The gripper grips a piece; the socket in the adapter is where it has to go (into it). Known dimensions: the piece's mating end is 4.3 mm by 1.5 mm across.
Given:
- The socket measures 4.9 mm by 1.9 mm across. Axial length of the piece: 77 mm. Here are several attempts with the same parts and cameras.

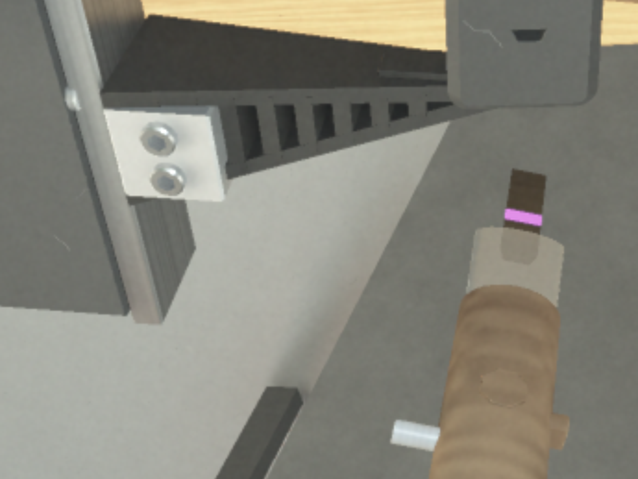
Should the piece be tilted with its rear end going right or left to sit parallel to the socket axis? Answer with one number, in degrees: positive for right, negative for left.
+9

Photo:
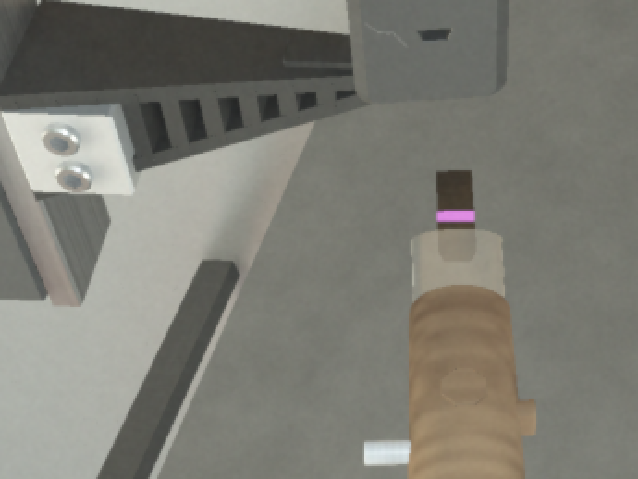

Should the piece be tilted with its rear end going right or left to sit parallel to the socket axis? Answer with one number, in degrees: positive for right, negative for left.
+3

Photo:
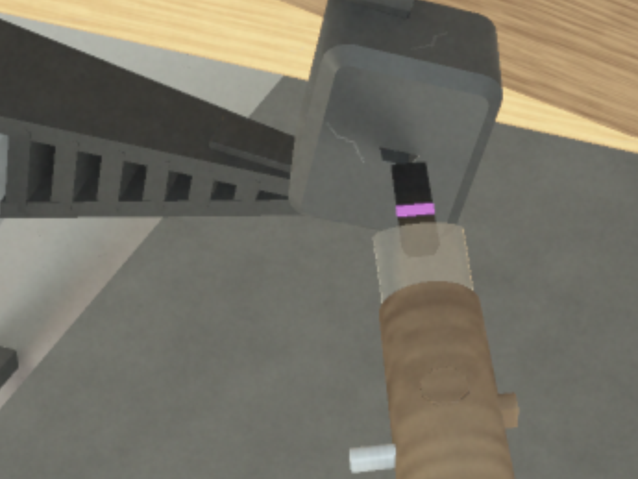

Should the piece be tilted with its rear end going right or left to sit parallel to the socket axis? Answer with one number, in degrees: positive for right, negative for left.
-6

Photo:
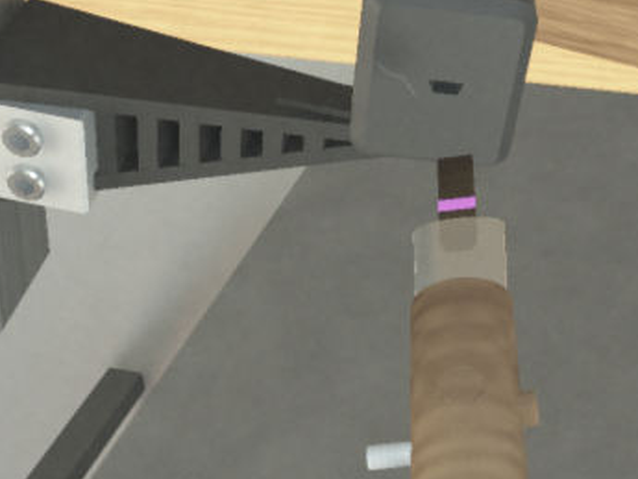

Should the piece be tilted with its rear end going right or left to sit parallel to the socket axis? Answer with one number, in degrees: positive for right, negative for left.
0

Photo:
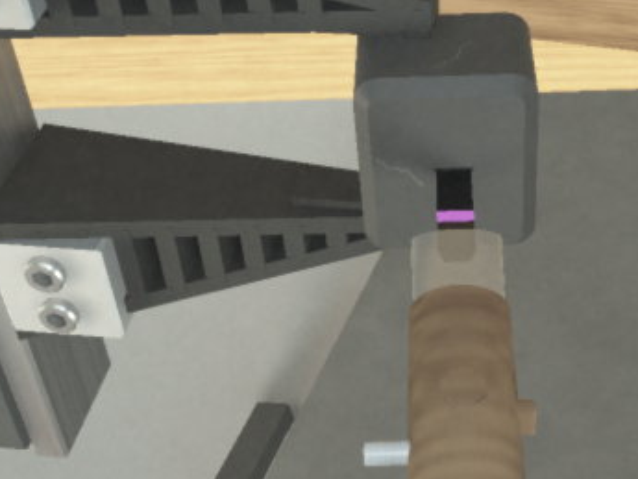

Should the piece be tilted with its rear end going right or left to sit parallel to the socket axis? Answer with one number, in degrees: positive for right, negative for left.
0

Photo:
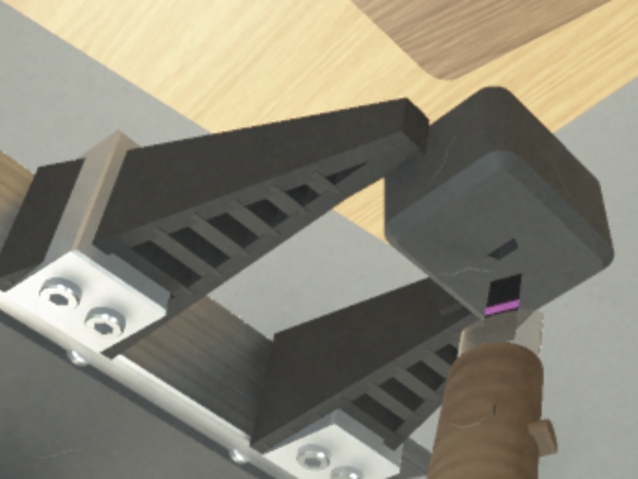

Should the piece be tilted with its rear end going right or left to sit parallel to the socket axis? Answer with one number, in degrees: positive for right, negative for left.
+6

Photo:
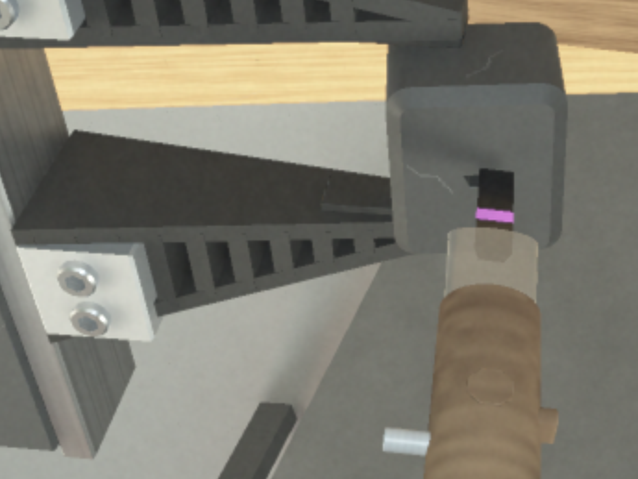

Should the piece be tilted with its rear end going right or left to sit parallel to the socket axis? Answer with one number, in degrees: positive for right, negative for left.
+5

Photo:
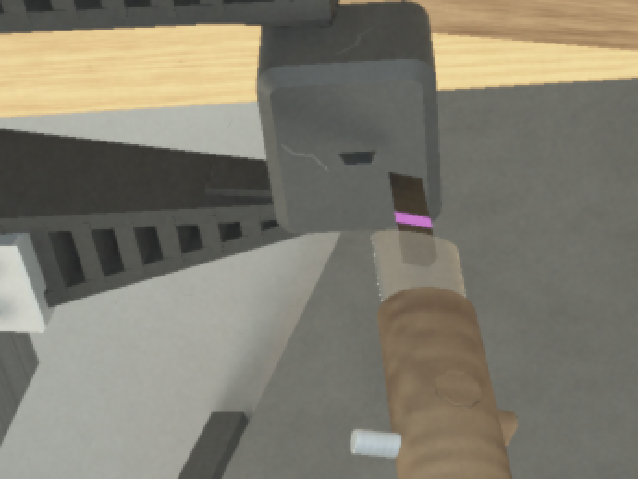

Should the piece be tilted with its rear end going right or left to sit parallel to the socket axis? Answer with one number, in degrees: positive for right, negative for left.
-3
